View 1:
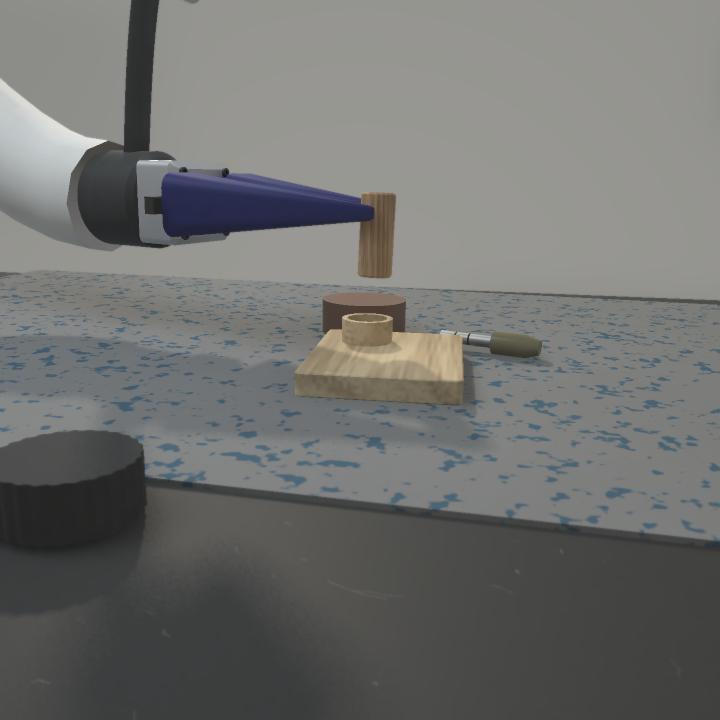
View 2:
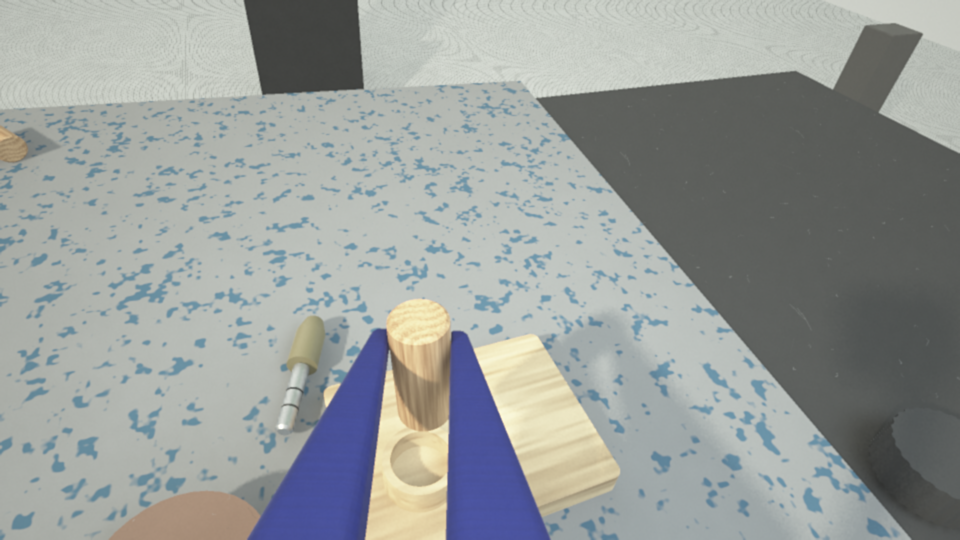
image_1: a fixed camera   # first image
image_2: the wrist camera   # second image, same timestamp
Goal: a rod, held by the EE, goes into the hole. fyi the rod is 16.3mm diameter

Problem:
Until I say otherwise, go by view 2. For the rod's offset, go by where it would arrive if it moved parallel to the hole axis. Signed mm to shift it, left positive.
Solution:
1.3 mm
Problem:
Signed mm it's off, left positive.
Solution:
-1.3 mm
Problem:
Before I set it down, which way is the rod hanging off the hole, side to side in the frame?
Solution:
Right
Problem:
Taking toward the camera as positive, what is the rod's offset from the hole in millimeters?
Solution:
-3.8 mm
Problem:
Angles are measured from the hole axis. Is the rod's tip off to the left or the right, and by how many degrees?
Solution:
The right, 3°
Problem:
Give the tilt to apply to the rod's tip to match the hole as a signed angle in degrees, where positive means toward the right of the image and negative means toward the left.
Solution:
-3°
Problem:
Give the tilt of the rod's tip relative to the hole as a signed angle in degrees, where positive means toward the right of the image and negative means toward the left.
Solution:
+3°
